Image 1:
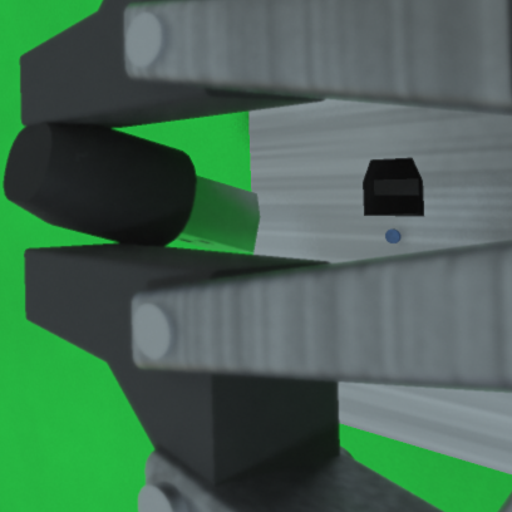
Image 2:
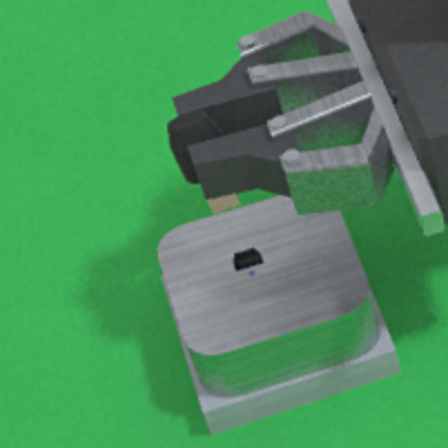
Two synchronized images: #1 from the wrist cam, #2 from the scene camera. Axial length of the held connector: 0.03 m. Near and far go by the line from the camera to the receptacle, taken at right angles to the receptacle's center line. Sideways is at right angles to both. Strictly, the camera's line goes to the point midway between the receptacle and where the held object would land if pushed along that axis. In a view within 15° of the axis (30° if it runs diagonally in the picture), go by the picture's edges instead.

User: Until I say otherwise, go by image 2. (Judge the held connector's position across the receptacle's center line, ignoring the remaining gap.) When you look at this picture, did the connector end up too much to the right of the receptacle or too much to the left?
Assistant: left
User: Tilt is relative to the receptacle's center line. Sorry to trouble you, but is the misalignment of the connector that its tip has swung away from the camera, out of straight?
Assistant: No
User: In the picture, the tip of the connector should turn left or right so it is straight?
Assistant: left
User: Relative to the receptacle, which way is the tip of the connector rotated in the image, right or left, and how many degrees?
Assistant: Right, 6 degrees
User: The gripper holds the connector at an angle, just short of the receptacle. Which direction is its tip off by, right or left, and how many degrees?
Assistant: Right, 6 degrees
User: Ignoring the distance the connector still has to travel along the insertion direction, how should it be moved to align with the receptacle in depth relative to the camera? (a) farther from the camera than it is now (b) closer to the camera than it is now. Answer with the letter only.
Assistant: a
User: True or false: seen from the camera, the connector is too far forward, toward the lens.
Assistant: True
